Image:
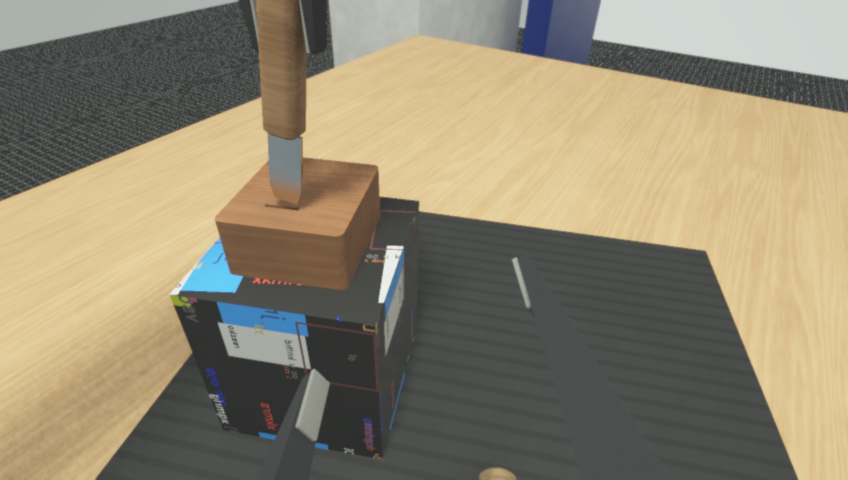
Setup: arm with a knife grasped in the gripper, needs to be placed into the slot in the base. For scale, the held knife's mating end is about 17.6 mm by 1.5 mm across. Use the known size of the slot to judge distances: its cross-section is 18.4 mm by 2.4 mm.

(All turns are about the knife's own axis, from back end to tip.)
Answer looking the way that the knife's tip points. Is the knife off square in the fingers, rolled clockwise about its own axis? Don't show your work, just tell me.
no
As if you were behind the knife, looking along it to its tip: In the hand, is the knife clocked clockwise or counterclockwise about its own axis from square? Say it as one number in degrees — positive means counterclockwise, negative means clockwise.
8
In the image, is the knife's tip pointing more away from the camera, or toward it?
away
